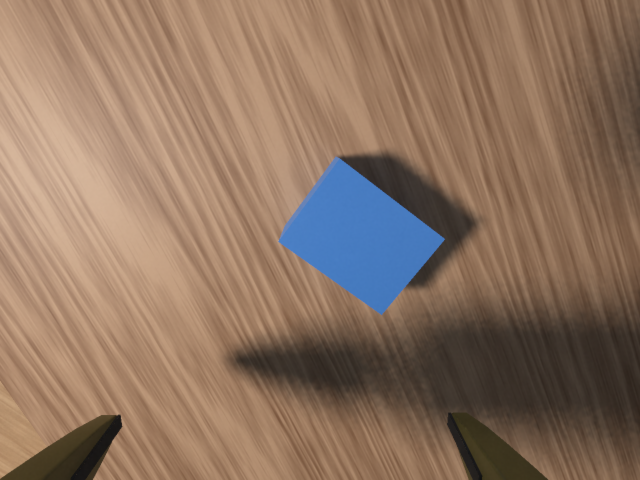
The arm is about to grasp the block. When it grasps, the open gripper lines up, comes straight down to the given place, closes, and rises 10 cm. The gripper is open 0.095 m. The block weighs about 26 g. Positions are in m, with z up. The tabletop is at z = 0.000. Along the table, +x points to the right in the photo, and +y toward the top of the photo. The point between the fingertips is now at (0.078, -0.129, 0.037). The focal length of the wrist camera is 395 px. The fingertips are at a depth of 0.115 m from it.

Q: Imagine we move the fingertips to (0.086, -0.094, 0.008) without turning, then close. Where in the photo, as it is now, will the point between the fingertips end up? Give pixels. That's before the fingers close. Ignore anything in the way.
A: (314, 275)

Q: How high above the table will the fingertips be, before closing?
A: 0.008 m

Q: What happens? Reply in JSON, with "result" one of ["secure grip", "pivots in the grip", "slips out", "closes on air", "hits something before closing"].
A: {"result": "slips out"}

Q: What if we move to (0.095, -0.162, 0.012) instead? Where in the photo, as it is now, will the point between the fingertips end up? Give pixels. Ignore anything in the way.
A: (338, 449)
